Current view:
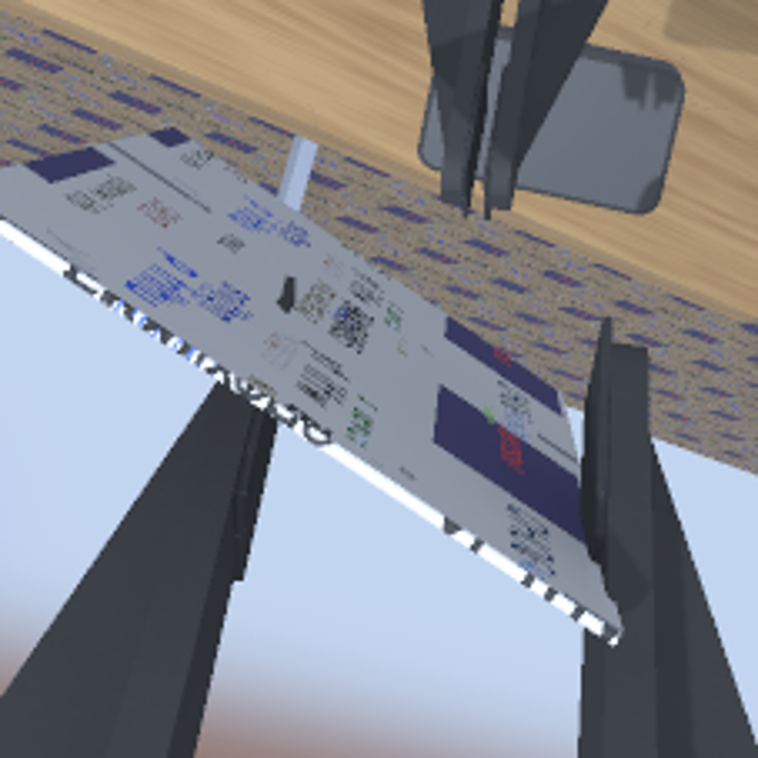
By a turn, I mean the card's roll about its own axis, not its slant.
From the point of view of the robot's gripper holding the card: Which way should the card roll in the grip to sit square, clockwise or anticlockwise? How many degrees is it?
anticlockwise, 27.3°

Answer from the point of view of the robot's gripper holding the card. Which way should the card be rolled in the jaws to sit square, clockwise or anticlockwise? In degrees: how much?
anticlockwise, 27.3°

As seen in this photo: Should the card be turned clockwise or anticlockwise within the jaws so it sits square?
anticlockwise

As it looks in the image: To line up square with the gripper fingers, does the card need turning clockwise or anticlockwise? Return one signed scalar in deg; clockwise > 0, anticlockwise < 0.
-27.3
